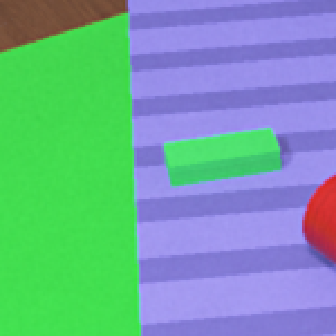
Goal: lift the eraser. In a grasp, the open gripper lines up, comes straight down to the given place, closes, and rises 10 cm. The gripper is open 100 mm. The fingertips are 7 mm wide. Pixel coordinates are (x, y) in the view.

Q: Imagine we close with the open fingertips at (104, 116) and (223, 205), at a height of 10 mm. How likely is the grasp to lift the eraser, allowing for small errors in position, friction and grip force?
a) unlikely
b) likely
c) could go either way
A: a
